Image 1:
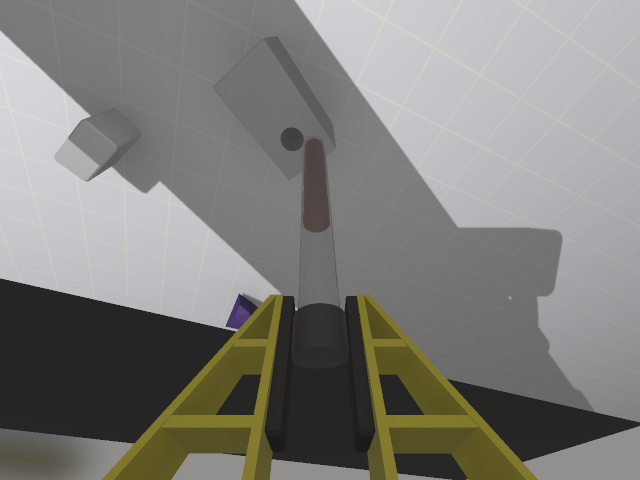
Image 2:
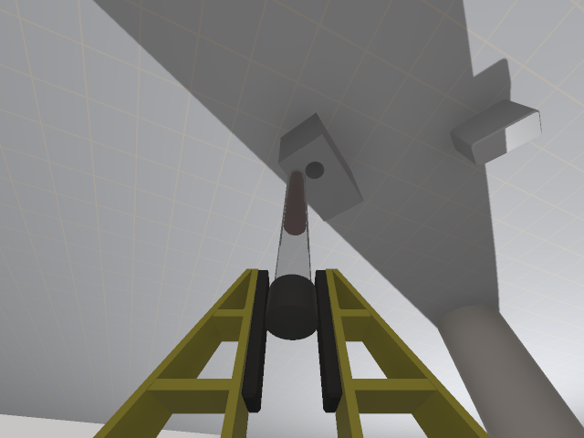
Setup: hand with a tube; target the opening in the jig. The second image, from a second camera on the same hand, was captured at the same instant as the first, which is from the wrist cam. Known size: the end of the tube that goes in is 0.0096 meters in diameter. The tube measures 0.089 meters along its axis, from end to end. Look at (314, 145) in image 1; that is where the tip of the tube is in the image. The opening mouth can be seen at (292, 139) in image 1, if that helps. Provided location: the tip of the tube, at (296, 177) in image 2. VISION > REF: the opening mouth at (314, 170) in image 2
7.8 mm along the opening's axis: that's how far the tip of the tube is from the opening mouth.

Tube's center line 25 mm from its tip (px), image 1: (315, 178)
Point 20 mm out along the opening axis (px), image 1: (287, 155)
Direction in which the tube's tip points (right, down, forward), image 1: [-0.03, -0.72, 0.69]
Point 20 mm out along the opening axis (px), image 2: (317, 189)
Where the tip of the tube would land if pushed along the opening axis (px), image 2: (296, 170)
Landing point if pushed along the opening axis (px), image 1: (314, 139)
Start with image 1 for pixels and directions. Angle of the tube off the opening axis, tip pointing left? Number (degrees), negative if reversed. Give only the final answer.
3
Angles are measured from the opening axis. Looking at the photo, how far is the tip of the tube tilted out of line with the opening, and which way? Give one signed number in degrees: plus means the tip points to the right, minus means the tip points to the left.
-3°
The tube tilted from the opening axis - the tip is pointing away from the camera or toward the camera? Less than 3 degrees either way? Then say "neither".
Toward
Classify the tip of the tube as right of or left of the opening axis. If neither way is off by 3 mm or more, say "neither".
Right
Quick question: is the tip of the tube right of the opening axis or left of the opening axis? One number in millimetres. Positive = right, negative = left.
10.0
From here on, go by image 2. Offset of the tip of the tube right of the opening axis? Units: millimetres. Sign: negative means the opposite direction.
-10.0
